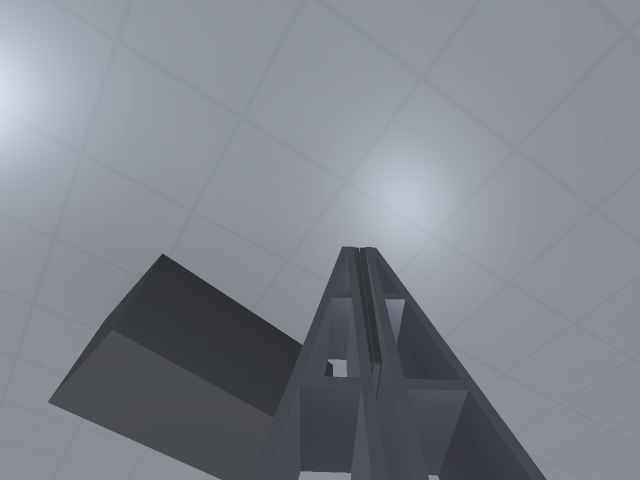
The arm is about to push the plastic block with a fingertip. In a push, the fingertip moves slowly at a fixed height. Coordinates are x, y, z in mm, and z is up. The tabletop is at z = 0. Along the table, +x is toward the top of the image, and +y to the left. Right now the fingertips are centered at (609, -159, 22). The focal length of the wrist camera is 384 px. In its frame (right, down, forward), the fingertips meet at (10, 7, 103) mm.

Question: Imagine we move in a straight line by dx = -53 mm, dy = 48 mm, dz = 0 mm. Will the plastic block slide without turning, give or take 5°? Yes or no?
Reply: Yes

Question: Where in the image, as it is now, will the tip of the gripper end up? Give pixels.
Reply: (210, 391)
